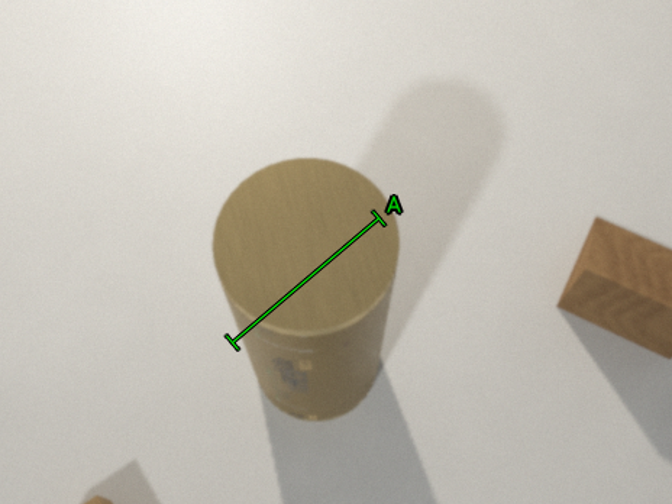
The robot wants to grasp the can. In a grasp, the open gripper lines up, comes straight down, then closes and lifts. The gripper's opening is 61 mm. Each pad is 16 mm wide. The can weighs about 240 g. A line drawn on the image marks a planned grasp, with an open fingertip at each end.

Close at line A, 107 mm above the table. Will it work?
Yes.
